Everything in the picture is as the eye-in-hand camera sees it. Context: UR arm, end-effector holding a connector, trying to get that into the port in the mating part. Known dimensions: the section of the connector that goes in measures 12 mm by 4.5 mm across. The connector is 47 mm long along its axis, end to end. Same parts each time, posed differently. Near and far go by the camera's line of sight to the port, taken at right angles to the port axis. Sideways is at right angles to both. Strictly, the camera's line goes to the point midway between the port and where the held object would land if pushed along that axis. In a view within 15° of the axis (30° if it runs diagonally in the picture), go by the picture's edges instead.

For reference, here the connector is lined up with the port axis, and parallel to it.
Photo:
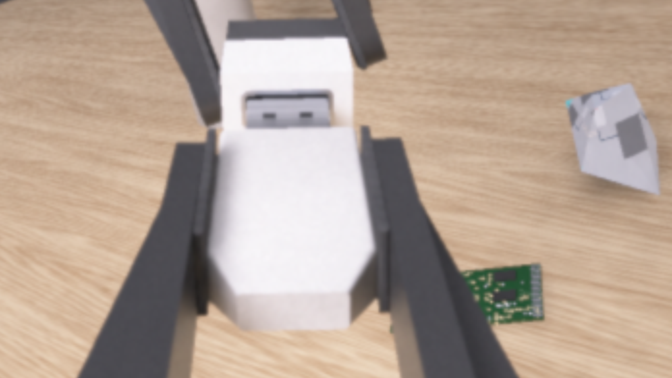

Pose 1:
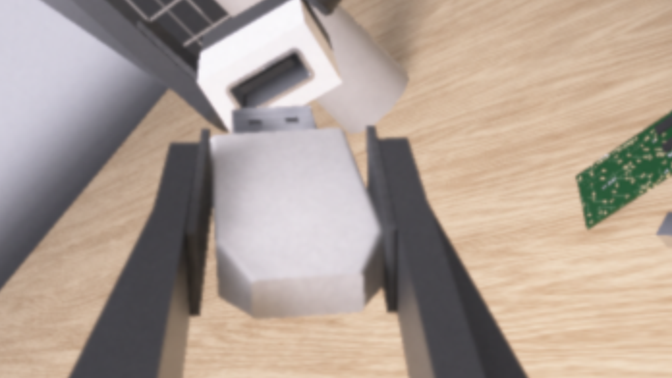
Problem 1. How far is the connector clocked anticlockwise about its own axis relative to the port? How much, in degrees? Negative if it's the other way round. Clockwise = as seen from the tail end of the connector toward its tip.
-29
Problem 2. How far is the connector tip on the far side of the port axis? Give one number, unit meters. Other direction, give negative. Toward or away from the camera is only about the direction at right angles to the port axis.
0.002
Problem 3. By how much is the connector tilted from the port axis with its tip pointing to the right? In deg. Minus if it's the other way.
-3
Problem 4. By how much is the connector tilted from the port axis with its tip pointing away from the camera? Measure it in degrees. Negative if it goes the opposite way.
2
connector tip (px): [270, 120]
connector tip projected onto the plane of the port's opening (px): [268, 92]
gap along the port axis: 0.011 m

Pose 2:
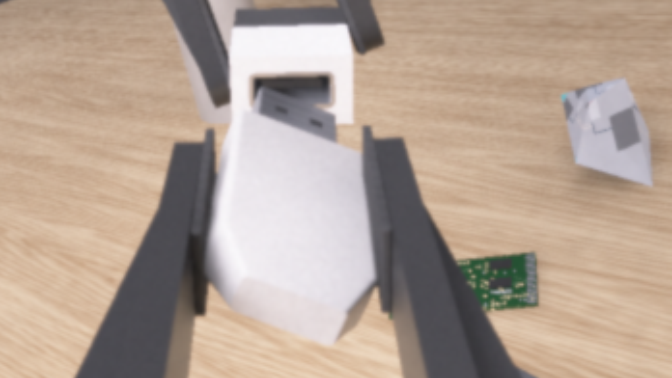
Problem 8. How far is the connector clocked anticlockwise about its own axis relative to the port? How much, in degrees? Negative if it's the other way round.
-23
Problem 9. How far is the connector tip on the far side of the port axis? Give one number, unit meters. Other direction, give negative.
-0.002
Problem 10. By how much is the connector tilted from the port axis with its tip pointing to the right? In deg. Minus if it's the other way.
2
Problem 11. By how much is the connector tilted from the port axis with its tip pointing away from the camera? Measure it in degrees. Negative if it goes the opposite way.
0
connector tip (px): [293, 112]
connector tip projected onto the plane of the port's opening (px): [292, 80]
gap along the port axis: 0.012 m

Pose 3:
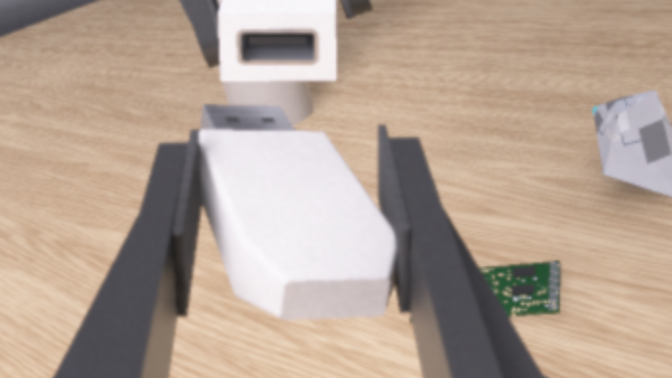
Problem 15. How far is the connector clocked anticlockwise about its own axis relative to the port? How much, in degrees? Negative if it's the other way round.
-9
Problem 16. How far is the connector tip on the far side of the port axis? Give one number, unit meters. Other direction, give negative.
0.004
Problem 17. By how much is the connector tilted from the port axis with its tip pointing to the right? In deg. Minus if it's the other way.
-17
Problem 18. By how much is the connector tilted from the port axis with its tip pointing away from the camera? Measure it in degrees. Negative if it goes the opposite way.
3
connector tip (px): [240, 118]
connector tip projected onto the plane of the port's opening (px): [251, 66]
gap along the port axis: 0.021 m

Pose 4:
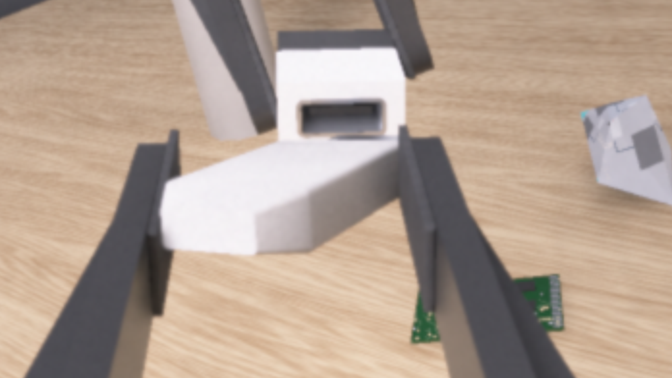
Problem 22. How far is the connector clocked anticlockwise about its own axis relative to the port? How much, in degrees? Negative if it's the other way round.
7
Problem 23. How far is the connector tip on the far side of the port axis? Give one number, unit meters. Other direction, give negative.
0.002
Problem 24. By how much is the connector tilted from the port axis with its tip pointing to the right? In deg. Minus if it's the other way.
25
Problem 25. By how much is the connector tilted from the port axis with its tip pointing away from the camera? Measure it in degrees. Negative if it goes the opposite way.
20
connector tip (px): [376, 150]
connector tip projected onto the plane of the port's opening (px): [371, 126]
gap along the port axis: 0.008 m

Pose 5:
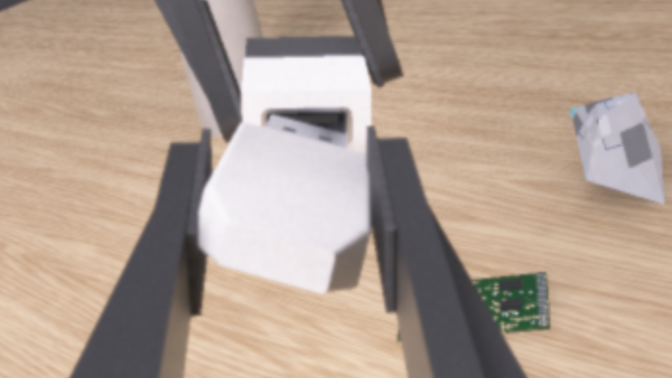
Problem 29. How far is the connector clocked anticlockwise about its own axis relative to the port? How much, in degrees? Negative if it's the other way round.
-14
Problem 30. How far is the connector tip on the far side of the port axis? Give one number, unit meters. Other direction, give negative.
0.000
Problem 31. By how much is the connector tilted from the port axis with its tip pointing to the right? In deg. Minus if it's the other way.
5
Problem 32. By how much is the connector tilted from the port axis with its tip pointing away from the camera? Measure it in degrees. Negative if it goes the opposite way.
12
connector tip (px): [306, 138]
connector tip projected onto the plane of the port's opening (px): [305, 126]
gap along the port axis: 0.004 m

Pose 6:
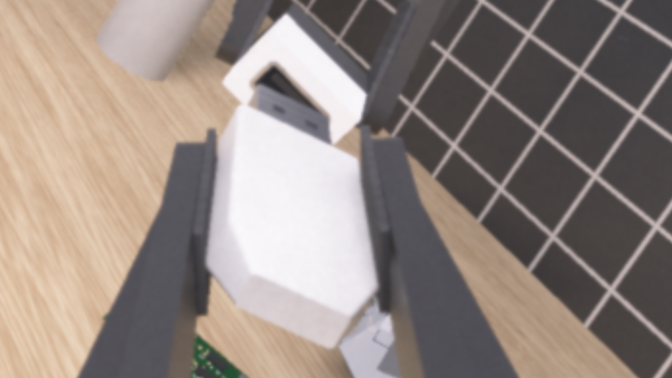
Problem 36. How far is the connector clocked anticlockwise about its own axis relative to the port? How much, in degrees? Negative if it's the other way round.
16
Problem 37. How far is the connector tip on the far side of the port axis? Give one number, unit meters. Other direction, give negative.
-0.003
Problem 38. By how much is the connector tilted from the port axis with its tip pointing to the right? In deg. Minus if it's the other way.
-11
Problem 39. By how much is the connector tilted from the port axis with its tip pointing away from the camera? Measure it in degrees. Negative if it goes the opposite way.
-2
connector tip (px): [287, 112]
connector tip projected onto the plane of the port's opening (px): [299, 87]
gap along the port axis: 0.012 m

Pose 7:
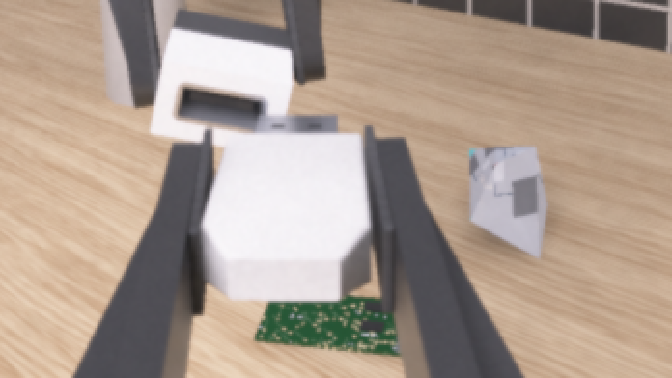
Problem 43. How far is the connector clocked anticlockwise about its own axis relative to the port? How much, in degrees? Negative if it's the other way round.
13
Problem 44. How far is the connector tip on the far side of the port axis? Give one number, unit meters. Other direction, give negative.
0.002
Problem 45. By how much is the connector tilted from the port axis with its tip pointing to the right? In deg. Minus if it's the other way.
3
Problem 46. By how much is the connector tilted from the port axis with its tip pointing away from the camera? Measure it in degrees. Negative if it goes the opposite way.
8
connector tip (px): [298, 128]
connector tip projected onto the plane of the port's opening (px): [297, 124]
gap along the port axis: 0.001 m
